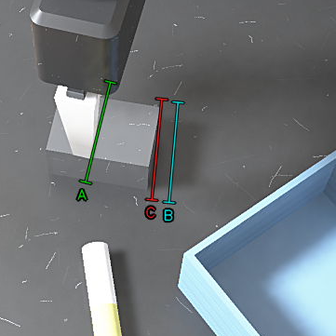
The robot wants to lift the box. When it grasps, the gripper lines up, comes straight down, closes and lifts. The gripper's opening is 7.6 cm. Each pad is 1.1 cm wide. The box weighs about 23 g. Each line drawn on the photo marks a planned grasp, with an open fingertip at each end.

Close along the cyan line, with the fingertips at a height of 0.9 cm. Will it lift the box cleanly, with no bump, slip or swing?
No
